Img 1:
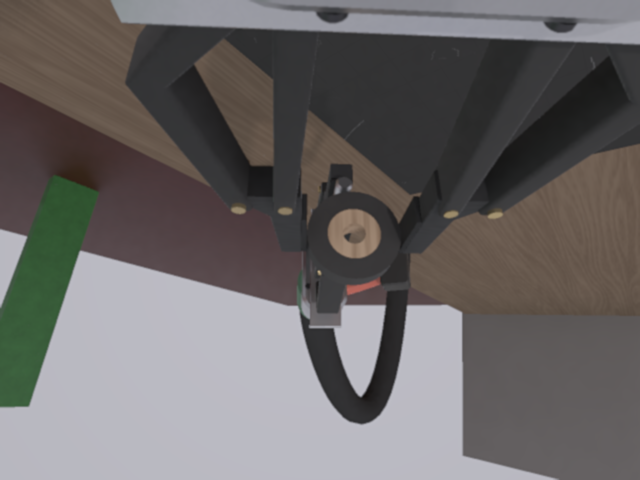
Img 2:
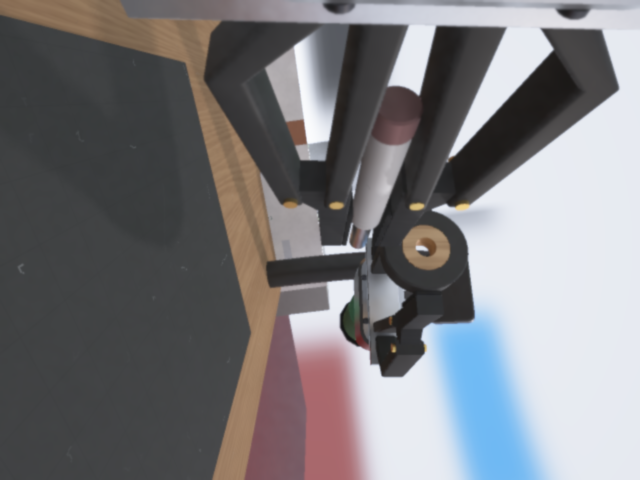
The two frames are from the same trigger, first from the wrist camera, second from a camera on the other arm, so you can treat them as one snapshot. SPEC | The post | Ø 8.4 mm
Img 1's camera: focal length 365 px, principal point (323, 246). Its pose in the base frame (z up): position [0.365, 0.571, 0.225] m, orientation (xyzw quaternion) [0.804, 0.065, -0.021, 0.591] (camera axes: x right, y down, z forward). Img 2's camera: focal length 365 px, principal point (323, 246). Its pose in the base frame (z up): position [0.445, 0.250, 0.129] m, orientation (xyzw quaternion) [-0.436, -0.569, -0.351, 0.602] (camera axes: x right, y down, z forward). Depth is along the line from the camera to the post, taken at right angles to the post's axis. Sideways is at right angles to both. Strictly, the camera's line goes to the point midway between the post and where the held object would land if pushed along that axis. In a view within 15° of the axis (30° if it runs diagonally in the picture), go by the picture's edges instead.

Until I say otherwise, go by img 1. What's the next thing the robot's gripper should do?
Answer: Move the gripped object 10.8 mm left and 30.8 mm away from the camera. Then guide it straight on.

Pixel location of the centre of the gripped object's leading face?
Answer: (351, 242)

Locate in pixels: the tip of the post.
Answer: (344, 182)

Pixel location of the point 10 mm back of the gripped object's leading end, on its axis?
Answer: (353, 234)

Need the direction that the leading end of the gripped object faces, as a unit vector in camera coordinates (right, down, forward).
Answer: [-0.06, 0.36, 0.93]

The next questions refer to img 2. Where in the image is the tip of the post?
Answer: (357, 241)

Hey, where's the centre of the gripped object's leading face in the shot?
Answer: (426, 247)

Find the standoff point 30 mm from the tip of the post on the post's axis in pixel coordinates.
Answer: (351, 262)

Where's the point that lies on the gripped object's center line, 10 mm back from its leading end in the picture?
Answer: (420, 254)

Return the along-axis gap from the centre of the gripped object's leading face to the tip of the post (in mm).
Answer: 0.7 mm

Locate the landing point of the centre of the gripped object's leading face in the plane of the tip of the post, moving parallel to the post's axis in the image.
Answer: (426, 246)

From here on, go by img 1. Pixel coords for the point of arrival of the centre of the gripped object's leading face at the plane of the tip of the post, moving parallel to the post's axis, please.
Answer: (350, 243)

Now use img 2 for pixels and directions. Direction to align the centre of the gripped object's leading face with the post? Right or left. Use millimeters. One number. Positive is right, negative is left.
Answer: -29.4

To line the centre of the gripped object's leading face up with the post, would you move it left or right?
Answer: left
